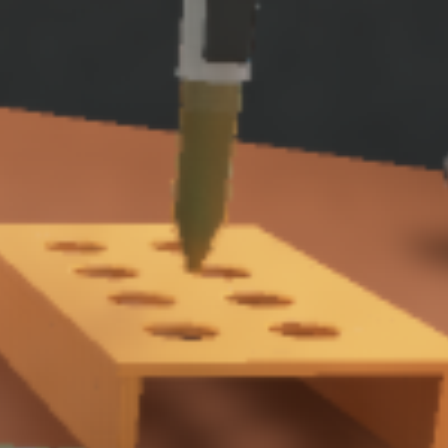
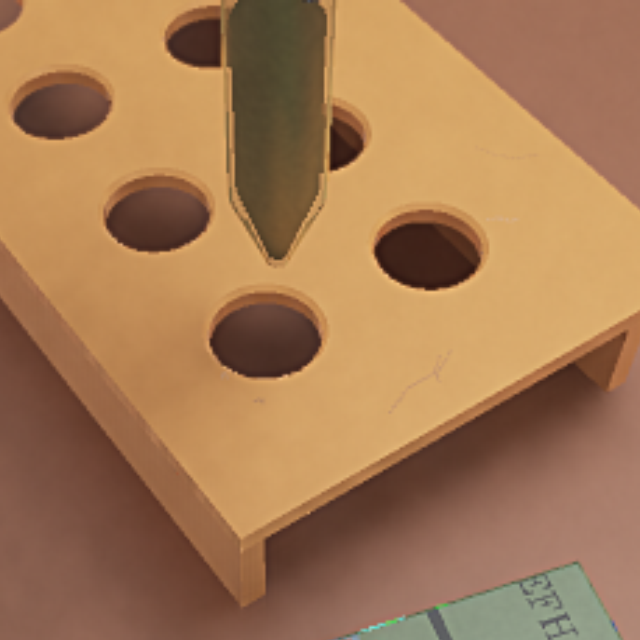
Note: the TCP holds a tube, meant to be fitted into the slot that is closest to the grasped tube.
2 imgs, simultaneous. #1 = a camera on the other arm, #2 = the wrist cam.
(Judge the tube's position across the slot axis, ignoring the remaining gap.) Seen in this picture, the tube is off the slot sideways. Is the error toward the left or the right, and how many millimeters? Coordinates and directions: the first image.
Toward the right, 1.2 mm
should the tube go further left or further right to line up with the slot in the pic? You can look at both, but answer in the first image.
further left
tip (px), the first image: x=193, y=272
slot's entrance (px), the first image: x=180, y=329
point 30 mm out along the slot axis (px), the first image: x=198, y=140
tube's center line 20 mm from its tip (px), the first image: x=205, y=145
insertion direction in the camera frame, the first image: [-0.04, 0.94, 0.34]
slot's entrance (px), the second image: x=265, y=330
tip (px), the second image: x=277, y=259
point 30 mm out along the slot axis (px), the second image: x=263, y=68
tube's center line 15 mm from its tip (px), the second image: x=277, y=125
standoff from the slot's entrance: 0.94 cm
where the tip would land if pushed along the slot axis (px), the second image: x=276, y=328
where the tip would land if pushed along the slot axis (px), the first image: x=187, y=330
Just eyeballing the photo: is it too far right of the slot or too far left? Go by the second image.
It's too far right.
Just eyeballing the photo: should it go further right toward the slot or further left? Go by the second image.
It should go further left.
